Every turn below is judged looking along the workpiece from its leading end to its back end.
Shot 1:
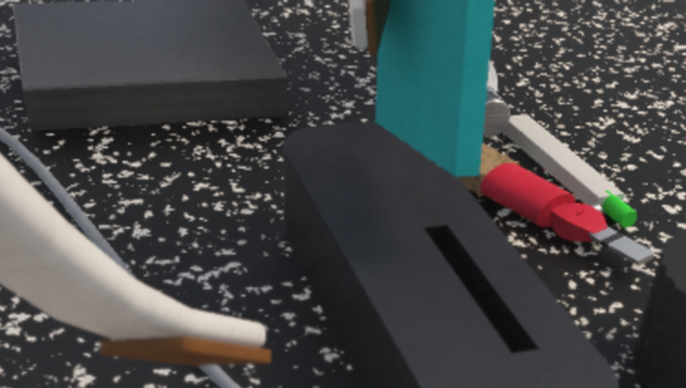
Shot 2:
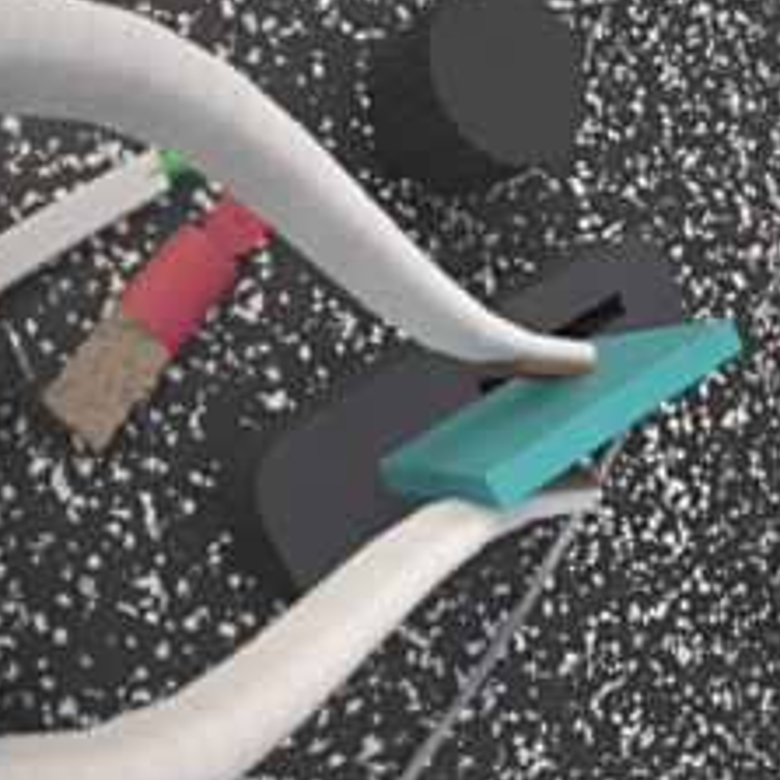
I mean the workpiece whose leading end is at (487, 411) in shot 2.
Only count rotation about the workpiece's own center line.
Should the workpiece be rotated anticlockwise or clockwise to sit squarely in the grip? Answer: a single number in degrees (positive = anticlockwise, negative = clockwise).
29
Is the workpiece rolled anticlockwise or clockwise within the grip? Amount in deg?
Clockwise, 29°
